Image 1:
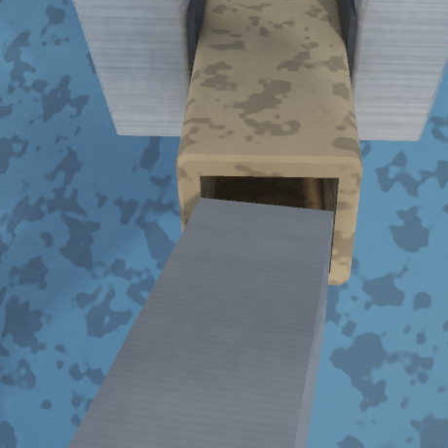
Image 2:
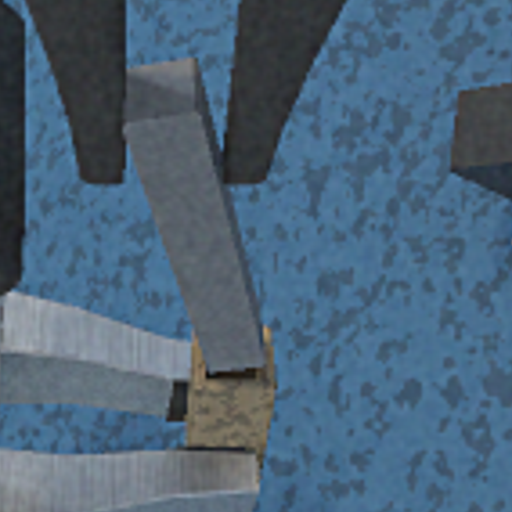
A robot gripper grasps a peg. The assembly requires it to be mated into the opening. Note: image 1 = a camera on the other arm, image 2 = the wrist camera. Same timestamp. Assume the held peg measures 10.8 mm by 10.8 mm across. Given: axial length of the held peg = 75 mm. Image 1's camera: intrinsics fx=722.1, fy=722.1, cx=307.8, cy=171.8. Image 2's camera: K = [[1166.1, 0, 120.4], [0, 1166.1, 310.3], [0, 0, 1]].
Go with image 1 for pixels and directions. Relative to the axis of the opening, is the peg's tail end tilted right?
no
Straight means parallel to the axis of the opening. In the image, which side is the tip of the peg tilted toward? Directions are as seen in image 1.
Right
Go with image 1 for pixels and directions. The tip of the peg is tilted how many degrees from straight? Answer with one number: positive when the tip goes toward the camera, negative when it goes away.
-13.0°
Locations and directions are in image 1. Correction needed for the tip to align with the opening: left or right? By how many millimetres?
0 mm
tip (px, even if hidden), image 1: (266, 257)
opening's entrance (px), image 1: (268, 227)
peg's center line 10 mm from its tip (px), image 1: (243, 332)
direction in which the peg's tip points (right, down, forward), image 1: [0.11, -0.43, 0.90]
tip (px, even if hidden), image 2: (236, 345)
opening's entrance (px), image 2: (234, 356)
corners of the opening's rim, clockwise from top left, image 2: (203, 332), (262, 332), (266, 381), (205, 381)
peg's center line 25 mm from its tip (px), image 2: (215, 278)
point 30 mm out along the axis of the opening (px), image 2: (247, 252)
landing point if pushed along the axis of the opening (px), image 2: (234, 357)
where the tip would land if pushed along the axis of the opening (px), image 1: (266, 227)
